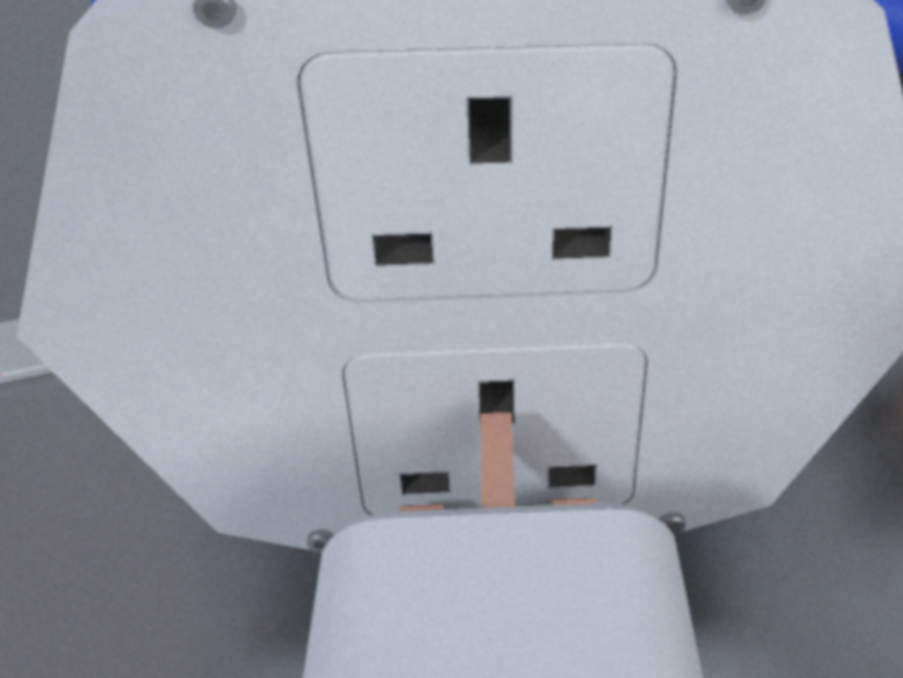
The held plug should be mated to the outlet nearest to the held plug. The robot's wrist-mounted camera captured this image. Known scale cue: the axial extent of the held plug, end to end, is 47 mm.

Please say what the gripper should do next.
It's lined up and straight, so slide it straight in.
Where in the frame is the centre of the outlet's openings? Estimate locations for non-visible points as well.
x=497, y=438
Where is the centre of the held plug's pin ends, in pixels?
x=497, y=465
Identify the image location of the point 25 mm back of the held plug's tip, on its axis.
x=502, y=654
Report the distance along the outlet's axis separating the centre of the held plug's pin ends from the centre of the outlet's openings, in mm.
4.4 mm
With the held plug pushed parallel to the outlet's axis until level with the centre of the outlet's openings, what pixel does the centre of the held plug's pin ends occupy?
x=496, y=439
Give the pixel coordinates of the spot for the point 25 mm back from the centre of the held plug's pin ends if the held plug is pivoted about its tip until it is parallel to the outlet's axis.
x=503, y=654
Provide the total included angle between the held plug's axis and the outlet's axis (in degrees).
0°
